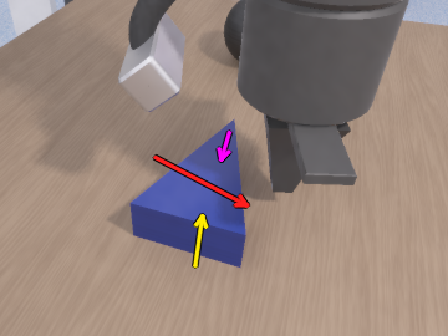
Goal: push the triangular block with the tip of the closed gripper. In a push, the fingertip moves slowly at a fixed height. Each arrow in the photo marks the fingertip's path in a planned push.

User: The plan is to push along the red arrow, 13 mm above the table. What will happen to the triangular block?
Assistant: It slides, and turns clockwise by about 55° (seen from above).
